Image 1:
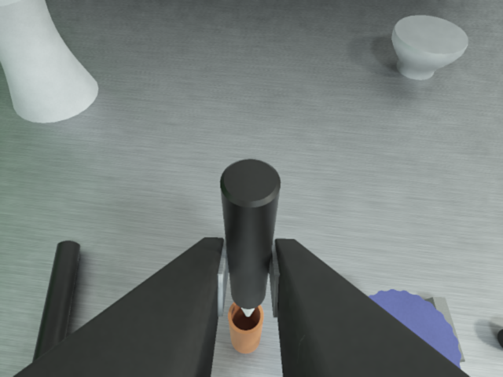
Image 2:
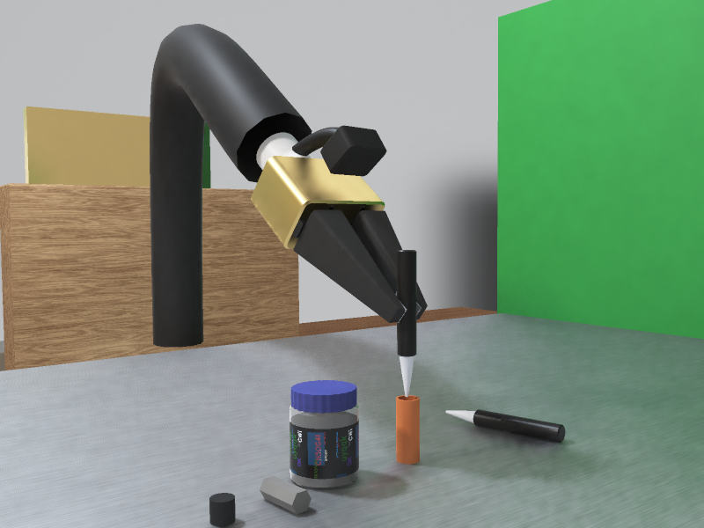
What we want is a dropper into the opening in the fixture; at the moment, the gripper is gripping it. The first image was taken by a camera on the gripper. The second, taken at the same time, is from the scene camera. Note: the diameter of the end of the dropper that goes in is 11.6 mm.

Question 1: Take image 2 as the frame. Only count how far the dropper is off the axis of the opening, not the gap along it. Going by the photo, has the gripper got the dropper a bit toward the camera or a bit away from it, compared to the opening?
A bit toward the camera, 0.8 mm.
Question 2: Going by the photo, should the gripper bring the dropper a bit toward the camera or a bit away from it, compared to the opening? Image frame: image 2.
A bit away from the camera, 0.8 mm.
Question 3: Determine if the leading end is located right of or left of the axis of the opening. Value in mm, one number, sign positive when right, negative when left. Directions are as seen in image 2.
-0.6
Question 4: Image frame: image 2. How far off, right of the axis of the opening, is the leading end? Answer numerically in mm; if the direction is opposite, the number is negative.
-0.6
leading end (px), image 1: (247, 314)
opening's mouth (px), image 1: (245, 315)
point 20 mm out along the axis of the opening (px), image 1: (245, 302)
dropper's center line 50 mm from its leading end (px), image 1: (248, 275)
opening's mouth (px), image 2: (407, 398)
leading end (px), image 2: (406, 396)
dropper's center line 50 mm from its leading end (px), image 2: (406, 330)
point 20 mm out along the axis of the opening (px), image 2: (407, 371)
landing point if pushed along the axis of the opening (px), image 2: (406, 398)
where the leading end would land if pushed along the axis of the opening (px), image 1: (247, 314)
